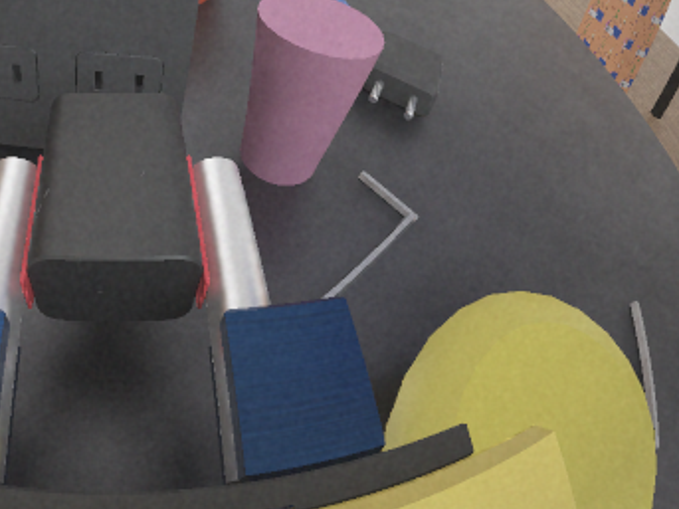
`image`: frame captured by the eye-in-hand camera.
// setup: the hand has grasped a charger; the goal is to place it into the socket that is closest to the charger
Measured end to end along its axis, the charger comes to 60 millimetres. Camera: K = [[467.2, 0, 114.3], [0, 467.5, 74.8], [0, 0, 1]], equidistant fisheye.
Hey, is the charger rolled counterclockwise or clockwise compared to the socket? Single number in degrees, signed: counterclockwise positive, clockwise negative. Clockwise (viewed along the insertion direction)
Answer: +2.3

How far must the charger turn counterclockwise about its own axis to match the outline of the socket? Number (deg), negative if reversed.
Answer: -2.3

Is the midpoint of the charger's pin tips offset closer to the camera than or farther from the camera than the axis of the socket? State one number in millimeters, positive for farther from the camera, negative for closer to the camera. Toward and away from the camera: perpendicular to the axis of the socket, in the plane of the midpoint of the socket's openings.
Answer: -7.5

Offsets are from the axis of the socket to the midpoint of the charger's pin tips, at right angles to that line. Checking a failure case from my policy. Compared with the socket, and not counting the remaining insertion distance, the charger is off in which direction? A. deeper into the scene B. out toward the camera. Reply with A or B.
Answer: B

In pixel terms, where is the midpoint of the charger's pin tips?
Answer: (114, 94)

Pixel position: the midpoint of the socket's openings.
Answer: (118, 83)

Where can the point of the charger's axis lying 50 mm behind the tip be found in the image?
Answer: (114, 249)

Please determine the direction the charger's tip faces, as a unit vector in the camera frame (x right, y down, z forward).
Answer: [0.00, -0.58, 0.82]

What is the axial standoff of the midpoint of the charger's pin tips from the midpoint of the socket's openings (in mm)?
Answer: 15.7 mm

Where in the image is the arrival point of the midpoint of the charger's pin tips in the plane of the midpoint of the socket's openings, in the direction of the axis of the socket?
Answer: (119, 63)

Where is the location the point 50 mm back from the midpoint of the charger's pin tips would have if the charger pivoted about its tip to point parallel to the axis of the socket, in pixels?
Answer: (92, 249)

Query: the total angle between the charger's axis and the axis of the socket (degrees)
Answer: 5.0 degrees
